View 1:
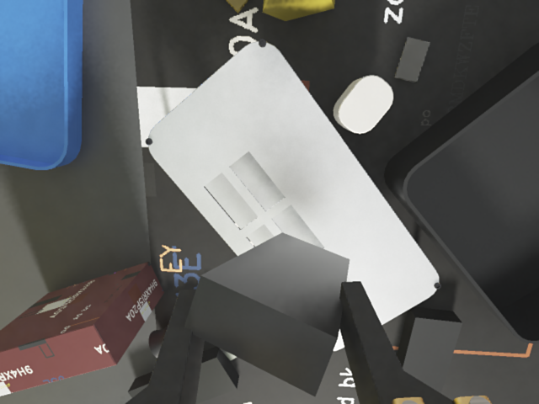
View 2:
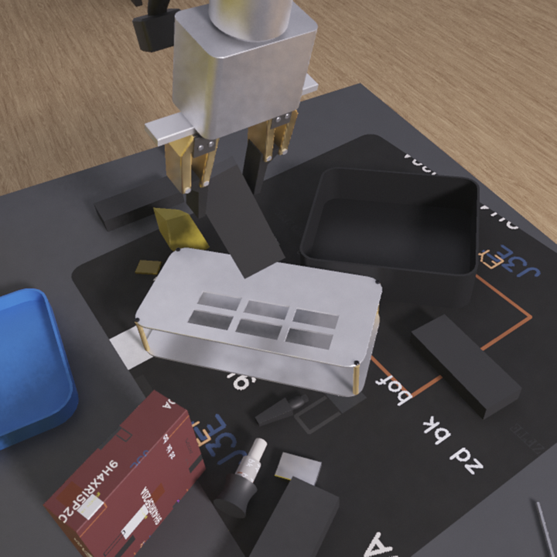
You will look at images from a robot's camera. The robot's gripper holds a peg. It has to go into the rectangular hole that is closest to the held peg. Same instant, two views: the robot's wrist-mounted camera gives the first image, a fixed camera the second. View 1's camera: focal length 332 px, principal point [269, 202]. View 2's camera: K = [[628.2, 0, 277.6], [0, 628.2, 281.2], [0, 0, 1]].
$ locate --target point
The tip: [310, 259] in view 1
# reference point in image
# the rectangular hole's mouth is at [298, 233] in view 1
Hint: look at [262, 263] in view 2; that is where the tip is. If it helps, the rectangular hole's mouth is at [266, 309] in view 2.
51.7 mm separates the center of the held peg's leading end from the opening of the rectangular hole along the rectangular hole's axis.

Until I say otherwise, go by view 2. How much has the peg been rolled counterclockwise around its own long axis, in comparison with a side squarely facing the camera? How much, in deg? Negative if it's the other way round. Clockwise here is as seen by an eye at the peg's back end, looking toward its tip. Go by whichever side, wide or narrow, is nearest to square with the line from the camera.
-2

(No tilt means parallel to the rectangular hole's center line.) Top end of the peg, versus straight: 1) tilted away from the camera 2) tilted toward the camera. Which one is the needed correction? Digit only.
2

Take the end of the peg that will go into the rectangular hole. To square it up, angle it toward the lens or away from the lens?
Away from the lens

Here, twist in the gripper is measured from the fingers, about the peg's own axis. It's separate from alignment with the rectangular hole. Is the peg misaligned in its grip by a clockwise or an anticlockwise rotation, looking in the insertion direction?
Clockwise

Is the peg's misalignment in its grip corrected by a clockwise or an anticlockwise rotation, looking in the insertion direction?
Anticlockwise

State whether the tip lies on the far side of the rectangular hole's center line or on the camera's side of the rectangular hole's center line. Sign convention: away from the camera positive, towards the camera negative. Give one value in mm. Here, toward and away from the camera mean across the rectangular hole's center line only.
7

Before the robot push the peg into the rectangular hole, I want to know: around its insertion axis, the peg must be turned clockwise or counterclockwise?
Clockwise

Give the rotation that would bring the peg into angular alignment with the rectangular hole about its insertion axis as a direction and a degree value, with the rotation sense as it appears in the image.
clockwise 35 deg

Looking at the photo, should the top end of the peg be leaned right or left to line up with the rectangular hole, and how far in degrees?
Right, 18°

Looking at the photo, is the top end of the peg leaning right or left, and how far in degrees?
Left, 18°

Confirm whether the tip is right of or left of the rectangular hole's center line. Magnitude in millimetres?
right, 2 mm

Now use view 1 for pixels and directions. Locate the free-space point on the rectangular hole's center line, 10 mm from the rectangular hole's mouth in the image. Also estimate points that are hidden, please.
[298, 238]

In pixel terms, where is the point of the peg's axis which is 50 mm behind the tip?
[292, 283]

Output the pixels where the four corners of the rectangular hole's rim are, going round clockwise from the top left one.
[271, 218], [291, 204], [324, 247], [305, 260]

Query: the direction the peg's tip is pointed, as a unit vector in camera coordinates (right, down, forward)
[0.26, -0.03, 0.96]

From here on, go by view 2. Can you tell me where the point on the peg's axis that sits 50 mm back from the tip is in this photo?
[238, 219]

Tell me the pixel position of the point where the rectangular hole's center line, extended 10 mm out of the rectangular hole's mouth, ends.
[265, 301]

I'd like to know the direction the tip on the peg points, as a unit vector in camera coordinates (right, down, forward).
[0.38, 0.69, 0.62]

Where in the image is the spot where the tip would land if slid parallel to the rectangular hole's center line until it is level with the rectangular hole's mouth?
[267, 303]

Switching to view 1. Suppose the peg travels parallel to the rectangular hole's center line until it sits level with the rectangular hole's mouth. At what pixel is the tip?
[305, 226]

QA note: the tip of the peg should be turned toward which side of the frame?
Left
